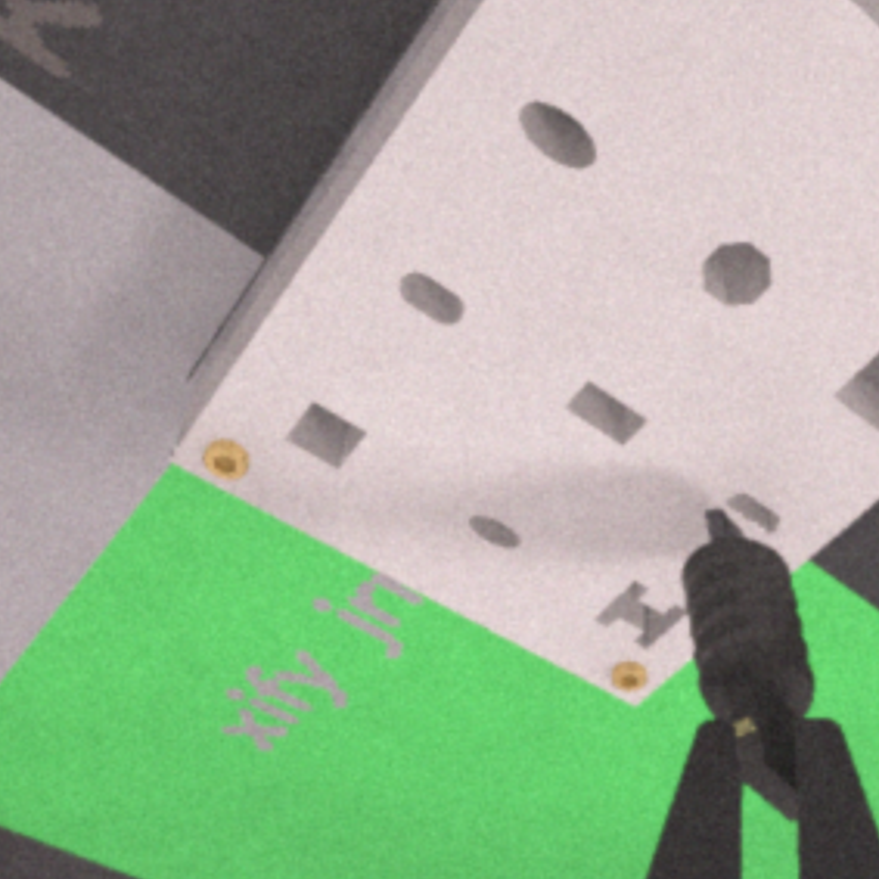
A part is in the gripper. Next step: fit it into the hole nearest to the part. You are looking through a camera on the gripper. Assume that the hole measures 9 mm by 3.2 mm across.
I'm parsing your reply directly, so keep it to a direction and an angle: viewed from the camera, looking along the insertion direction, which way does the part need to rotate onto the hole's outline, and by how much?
counterclockwise 17°
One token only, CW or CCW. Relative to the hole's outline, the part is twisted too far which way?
CW
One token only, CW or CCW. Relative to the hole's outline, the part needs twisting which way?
CCW
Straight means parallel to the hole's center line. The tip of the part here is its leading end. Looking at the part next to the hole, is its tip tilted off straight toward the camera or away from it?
Its tip is tilted off toward the camera.
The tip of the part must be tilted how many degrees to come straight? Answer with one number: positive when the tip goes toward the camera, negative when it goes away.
-3°
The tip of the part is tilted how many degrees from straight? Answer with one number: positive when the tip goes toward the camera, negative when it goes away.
+3°
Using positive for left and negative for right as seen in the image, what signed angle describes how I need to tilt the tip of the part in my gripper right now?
-6°
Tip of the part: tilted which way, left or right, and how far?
6° to the left
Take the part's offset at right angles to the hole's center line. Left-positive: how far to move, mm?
-4 mm
